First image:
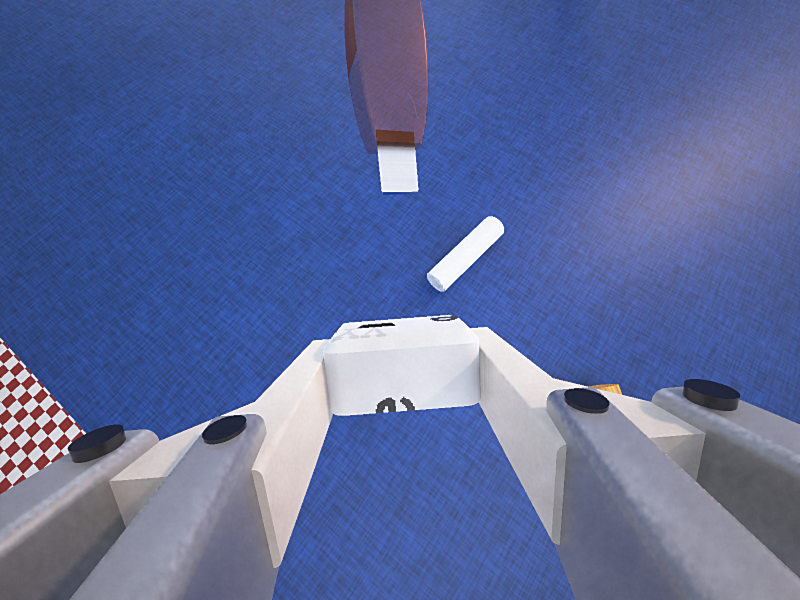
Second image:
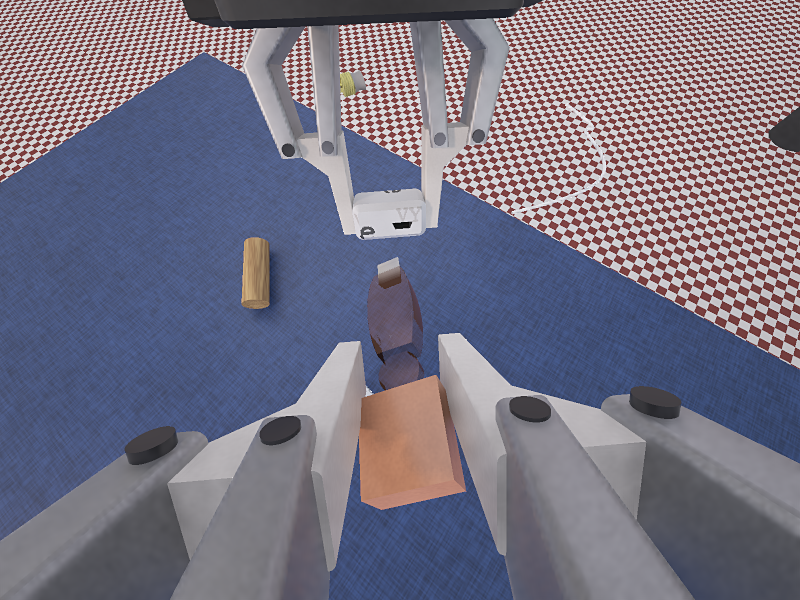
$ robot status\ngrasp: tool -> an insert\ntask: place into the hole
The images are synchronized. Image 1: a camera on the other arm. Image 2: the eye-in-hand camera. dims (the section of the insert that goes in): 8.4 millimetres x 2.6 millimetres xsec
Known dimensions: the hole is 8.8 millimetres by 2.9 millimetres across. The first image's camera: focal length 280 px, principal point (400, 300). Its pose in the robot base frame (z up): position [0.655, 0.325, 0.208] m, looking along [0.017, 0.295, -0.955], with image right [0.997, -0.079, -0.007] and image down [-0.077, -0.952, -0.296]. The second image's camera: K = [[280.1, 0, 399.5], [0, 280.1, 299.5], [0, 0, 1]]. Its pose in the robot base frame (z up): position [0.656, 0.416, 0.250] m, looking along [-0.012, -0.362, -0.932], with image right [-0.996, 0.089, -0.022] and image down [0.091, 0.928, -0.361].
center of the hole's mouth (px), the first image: (376, 325)
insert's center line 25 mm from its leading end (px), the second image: (394, 309)
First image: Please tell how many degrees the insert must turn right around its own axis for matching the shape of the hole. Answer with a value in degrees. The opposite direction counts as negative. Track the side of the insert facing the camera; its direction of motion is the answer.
-20
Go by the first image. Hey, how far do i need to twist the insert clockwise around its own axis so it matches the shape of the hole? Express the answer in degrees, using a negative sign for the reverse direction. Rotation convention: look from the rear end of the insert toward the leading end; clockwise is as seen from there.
20
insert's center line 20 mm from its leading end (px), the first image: (389, 91)
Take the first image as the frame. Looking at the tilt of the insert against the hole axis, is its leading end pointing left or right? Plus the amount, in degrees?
1° right
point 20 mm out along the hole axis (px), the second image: (406, 248)
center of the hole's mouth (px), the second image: (402, 225)
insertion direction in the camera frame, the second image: [-0.07, -0.66, 0.75]
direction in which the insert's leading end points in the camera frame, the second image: [-0.09, -0.66, 0.74]
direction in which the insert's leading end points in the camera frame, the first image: [0.09, 0.98, 0.17]
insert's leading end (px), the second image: (389, 263)
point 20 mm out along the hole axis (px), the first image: (368, 237)
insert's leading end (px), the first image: (398, 193)
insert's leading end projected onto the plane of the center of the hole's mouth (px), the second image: (386, 227)
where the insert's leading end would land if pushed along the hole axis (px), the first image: (407, 322)
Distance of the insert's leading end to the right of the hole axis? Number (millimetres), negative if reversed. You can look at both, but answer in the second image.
-7
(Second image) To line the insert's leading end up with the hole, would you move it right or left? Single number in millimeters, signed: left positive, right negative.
-7
